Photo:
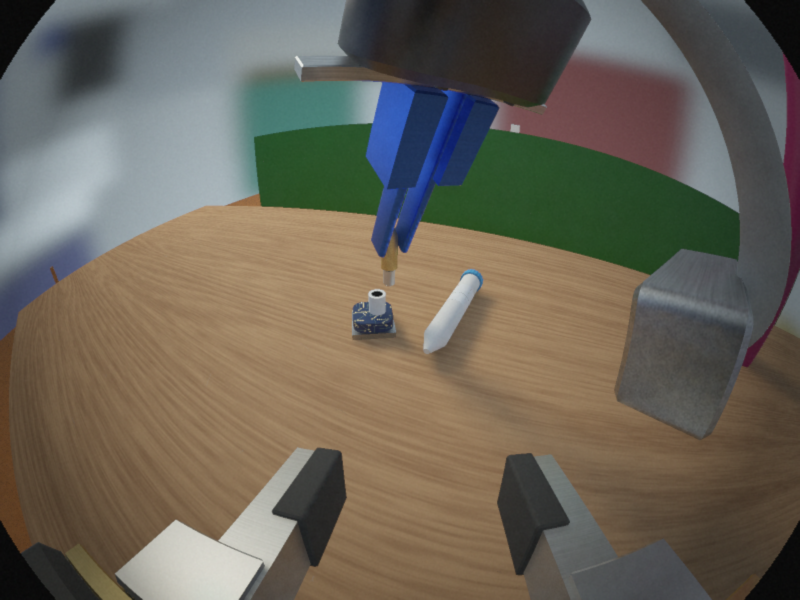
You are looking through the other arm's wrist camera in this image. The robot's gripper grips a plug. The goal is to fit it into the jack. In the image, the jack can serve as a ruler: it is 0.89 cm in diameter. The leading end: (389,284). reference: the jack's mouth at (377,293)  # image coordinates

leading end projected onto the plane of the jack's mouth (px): (389,293)

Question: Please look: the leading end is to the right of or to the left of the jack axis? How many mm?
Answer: 8.9 mm right

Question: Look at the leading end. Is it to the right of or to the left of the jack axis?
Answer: right
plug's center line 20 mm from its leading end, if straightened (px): (389,259)
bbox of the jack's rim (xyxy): [371, 290, 383, 297]

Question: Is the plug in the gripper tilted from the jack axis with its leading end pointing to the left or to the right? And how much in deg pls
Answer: 0 deg

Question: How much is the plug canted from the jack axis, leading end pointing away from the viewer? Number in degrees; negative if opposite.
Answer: 1

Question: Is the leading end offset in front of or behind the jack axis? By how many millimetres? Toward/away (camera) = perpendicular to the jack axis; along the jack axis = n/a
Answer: 0.0 mm

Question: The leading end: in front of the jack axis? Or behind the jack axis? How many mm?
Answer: 0.0 mm
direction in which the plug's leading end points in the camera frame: [-0.02, 0.83, 0.56]
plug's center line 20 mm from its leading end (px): (389,259)
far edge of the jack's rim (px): (377,290)
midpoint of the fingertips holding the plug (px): (389,245)
